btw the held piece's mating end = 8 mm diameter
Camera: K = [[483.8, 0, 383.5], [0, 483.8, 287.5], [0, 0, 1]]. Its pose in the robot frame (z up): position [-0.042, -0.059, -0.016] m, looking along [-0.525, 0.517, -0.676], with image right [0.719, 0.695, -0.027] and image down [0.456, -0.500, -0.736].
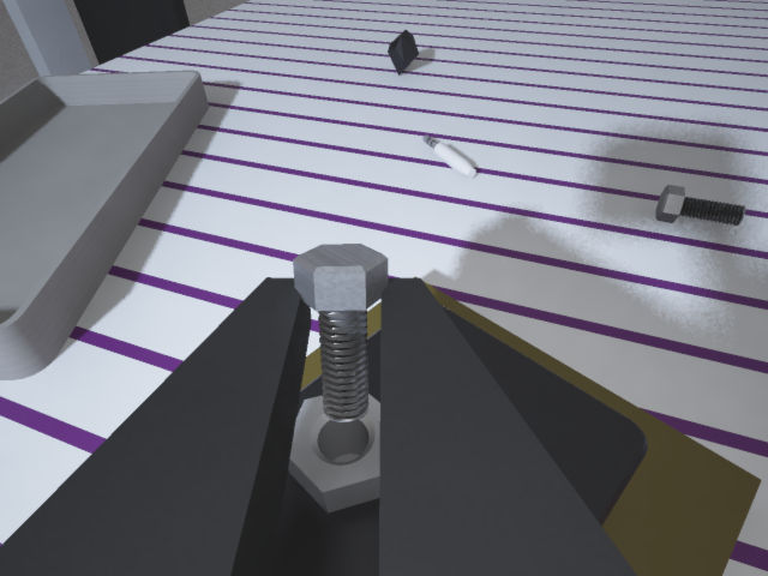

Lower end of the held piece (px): [346, 409]
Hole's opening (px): [342, 434]
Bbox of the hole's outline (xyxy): [316, 412, 368, 458]
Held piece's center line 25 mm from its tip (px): [341, 272]
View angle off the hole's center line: 31°
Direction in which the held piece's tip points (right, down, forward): [0.00, 0.93, 0.37]
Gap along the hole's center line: 4.9 mm
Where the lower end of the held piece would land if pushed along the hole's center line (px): [348, 424]
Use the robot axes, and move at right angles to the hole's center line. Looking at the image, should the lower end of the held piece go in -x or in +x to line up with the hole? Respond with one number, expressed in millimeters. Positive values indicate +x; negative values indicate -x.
0.7
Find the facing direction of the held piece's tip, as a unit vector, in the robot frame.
[0.23, -0.27, -0.94]
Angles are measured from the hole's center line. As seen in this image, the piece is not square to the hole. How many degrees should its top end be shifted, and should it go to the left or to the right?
5 degrees, to the left
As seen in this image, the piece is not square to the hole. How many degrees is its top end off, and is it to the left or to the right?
5 degrees, to the right
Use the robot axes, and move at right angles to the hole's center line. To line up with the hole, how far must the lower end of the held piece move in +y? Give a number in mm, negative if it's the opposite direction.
-2.0
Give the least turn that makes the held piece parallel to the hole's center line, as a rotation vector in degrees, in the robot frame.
[16, 13, 0]
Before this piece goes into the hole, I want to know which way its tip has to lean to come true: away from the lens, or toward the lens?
Away from the lens
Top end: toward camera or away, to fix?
toward
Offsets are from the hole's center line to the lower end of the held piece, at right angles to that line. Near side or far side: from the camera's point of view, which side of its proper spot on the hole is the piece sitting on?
Far side
